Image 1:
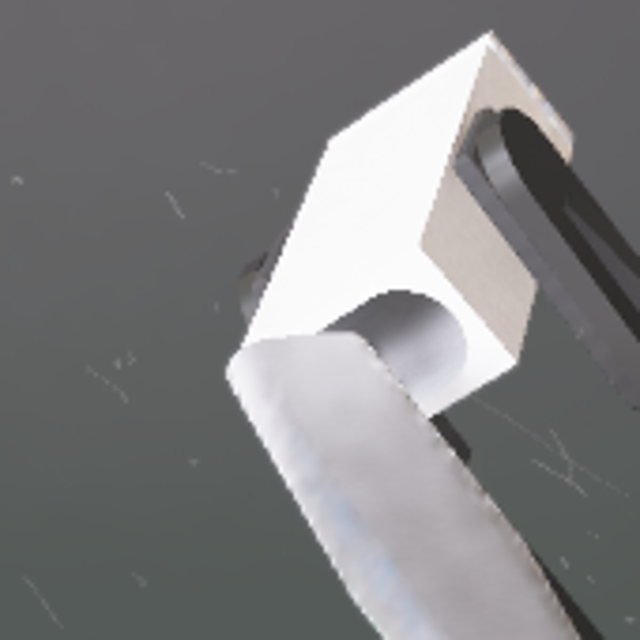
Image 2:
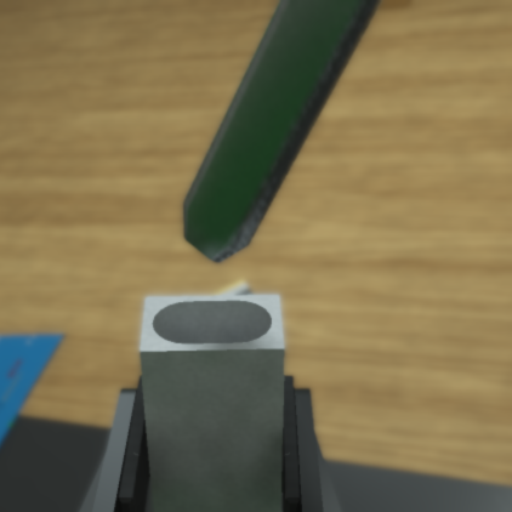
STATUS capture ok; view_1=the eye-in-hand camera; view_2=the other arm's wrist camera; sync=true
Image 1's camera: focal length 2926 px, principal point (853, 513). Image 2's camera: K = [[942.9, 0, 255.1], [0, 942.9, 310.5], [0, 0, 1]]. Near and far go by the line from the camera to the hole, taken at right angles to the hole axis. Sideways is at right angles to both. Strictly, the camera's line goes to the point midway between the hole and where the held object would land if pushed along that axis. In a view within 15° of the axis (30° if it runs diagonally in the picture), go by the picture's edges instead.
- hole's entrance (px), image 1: (375, 364)
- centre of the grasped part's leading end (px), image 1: (292, 352)
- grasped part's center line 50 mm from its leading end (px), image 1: (448, 584)
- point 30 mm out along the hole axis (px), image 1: (294, 598)
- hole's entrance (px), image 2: (212, 321)
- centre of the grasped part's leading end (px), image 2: (203, 248)
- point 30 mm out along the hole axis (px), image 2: (204, 80)
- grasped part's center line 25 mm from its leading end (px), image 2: (296, 66)
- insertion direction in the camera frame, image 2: [0.00, 0.81, 0.58]
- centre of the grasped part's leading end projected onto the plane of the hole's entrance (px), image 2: (204, 293)
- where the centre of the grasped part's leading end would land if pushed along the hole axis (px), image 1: (309, 307)
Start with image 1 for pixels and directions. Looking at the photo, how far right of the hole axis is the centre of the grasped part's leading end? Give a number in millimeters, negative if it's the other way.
-5.6
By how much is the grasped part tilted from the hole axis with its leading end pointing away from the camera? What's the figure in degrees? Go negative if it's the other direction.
21
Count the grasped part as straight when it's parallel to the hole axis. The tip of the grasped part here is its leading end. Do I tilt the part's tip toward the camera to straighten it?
Yes.
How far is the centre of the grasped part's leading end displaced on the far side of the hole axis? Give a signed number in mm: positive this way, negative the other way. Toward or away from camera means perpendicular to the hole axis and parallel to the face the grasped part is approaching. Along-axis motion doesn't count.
-2.4
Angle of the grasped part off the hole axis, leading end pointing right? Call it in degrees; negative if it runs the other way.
-14
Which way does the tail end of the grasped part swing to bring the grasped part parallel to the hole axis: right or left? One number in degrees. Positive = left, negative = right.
14
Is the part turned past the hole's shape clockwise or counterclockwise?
clockwise
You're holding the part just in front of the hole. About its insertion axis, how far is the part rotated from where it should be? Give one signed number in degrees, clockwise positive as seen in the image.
+35°
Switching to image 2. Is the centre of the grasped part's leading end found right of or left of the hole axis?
left
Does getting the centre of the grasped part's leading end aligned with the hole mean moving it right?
yes
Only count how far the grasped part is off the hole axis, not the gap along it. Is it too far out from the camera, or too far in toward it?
Too far out from the camera, 6.0 mm.
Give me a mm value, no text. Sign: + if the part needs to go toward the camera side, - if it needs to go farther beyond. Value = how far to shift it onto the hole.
6.0
